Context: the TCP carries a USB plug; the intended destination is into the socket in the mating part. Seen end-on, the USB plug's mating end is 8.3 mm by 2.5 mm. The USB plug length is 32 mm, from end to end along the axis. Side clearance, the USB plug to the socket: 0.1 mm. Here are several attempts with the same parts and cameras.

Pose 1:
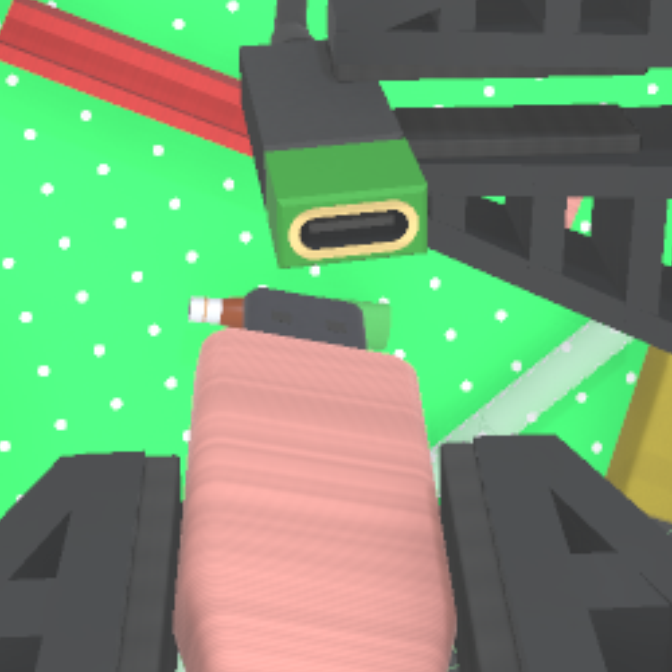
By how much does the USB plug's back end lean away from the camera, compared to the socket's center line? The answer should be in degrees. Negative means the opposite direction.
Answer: -2
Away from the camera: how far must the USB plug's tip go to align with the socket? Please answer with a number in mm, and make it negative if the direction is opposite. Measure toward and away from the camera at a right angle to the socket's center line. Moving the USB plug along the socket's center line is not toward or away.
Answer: 2.4
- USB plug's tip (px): (303, 309)
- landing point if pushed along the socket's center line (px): (282, 223)
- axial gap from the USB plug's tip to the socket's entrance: 11.0 mm

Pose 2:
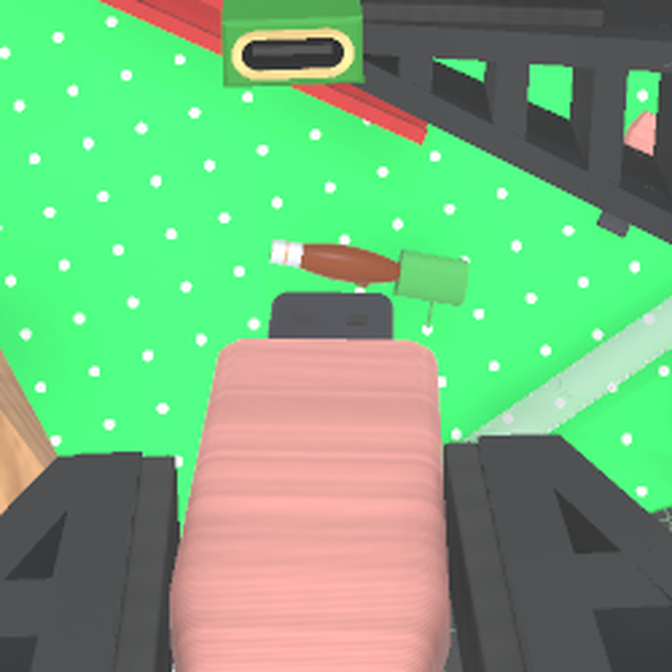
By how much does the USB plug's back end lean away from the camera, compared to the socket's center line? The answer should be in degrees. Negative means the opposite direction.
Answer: 0
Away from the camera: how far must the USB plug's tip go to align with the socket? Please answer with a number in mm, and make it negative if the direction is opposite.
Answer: -8.8
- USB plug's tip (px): (332, 306)
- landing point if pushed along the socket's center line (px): (320, 149)
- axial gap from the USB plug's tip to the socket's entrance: 22.7 mm

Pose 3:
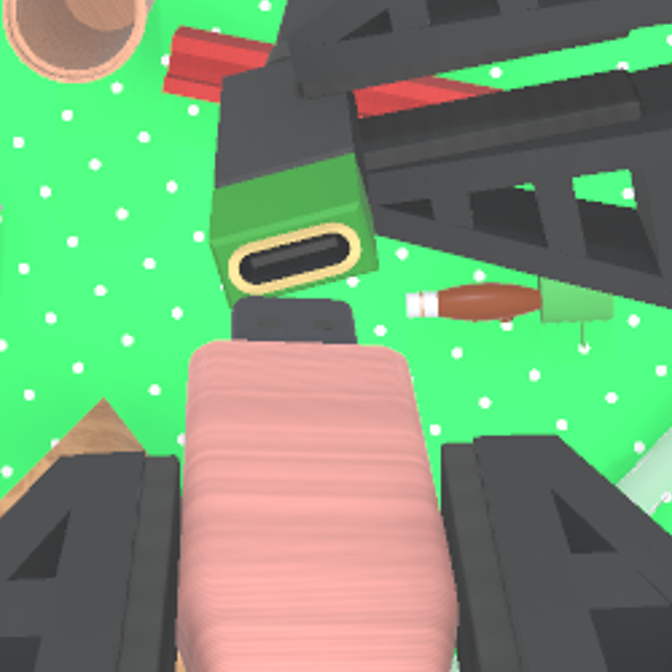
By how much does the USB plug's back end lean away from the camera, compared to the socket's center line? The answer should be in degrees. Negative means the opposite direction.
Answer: -1
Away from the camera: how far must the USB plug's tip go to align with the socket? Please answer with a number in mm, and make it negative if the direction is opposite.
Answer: 1.3
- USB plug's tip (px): (292, 312)
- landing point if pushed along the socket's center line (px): (290, 243)
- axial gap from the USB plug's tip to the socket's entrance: 8.7 mm

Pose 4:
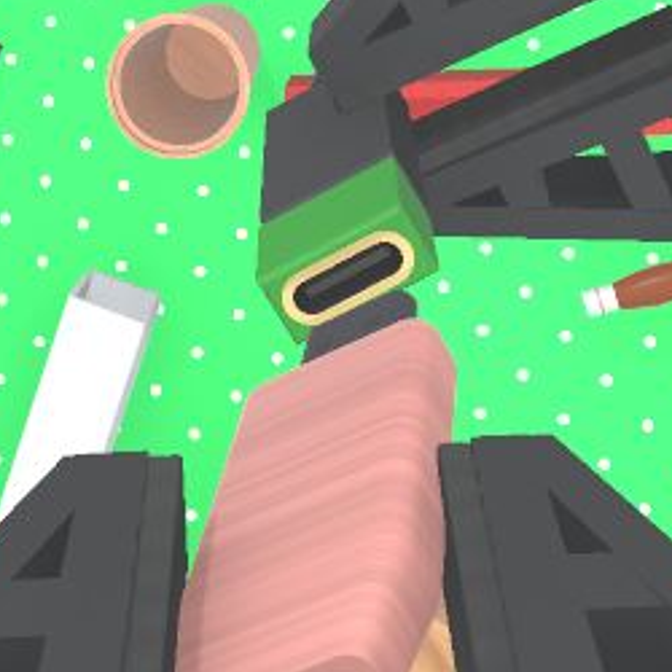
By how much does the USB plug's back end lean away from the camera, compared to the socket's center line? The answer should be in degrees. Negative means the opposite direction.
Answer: -1
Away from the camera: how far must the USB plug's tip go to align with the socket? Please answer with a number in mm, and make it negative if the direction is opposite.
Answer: -1.0
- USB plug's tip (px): (362, 321)
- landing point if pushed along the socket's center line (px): (360, 290)
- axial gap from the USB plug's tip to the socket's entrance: 3.9 mm
